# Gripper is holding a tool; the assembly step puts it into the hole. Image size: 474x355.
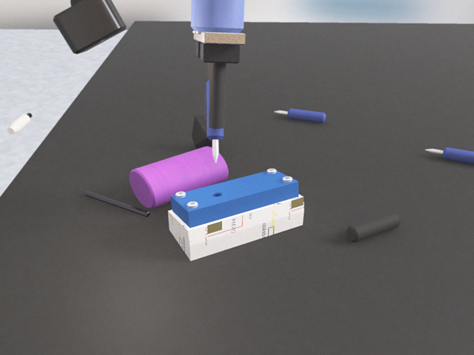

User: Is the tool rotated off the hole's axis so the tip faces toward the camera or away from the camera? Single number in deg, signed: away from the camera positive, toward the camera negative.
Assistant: -25
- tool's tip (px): (215, 163)
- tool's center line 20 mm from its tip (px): (215, 133)
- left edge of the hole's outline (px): (211, 194)
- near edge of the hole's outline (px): (216, 196)
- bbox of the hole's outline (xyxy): [211, 192, 221, 196]
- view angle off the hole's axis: 68°
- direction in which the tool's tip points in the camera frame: [0.02, 1.00, -0.09]
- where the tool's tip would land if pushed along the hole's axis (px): (218, 195)
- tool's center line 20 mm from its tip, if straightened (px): (212, 133)
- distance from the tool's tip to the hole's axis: 3 mm
